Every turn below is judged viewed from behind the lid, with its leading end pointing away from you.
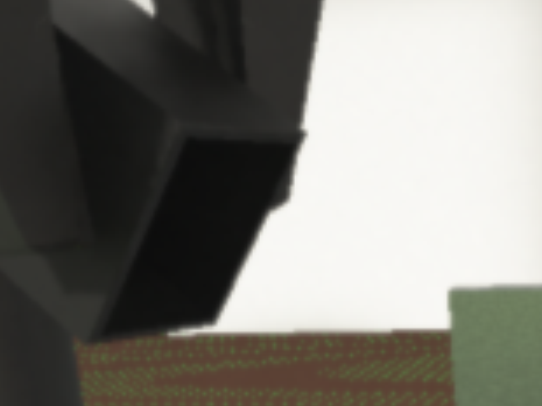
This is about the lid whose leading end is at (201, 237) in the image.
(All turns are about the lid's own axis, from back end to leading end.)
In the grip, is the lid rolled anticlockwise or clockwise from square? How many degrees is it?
7° anticlockwise
